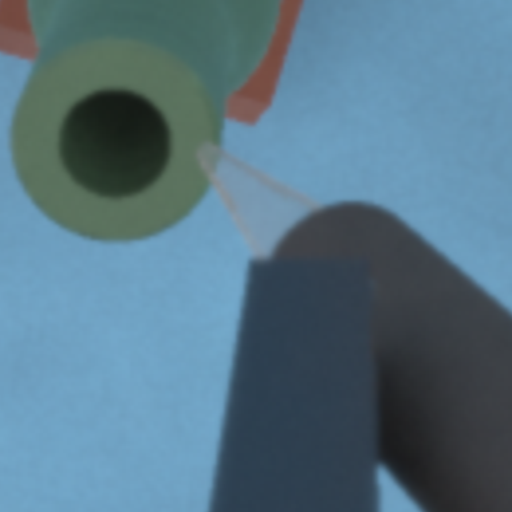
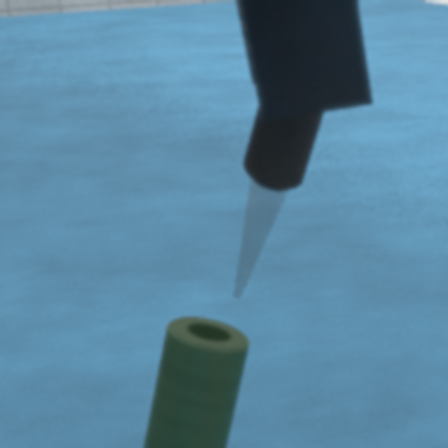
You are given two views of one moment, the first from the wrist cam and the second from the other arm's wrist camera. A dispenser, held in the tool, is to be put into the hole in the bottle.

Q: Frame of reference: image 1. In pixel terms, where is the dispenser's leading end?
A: [206, 152]
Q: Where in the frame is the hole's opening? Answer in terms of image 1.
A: [115, 143]
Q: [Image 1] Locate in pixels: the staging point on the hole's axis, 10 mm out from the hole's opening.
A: [98, 205]
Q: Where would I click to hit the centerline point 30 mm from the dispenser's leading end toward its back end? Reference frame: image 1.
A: [429, 371]
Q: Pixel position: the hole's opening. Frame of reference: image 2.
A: [209, 332]
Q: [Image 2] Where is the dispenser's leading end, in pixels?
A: [237, 296]
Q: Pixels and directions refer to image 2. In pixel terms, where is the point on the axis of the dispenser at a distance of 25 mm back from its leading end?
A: [282, 139]
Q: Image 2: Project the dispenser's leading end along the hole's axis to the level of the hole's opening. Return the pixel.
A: [225, 349]
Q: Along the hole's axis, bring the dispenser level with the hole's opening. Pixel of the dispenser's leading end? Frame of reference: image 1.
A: [212, 106]
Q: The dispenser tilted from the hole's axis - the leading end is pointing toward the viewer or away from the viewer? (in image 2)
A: Away
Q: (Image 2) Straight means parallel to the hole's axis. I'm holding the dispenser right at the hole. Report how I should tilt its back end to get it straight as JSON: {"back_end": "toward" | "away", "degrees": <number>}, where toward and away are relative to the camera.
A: {"back_end": "away", "degrees": 19}
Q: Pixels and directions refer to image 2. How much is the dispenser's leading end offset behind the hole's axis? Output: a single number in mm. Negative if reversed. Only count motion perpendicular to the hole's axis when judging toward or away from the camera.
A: -4.9
